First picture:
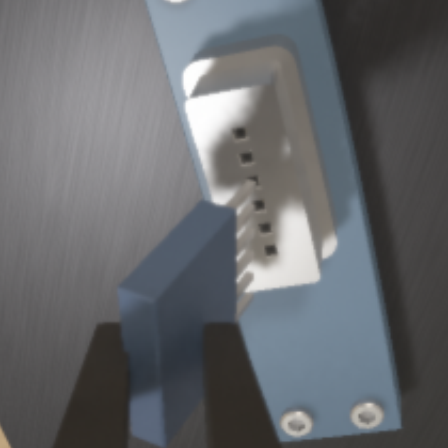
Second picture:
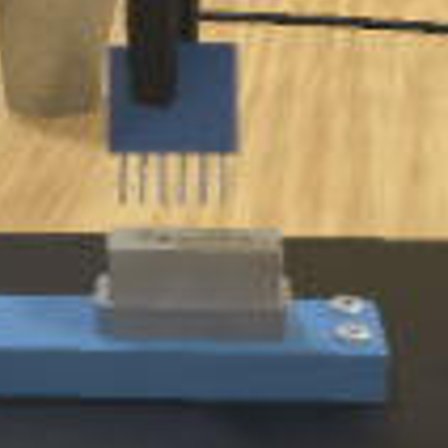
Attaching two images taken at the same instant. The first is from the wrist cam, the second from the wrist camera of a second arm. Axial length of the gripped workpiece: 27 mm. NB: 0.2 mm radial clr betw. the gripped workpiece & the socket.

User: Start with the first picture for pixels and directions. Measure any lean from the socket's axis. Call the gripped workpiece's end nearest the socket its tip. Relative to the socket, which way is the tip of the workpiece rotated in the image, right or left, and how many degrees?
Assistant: Right, 17.3 degrees
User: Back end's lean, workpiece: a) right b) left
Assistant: b
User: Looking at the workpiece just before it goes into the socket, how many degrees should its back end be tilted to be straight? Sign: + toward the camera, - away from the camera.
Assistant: +8.8°
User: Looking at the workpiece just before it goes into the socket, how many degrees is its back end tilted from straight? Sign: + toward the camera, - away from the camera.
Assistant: -8.8°
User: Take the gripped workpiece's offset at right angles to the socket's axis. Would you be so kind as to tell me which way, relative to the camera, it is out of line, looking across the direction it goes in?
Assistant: Away from the camera
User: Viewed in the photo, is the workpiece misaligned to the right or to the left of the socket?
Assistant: Right
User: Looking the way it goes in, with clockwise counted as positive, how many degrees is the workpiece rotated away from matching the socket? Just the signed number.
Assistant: +15.9
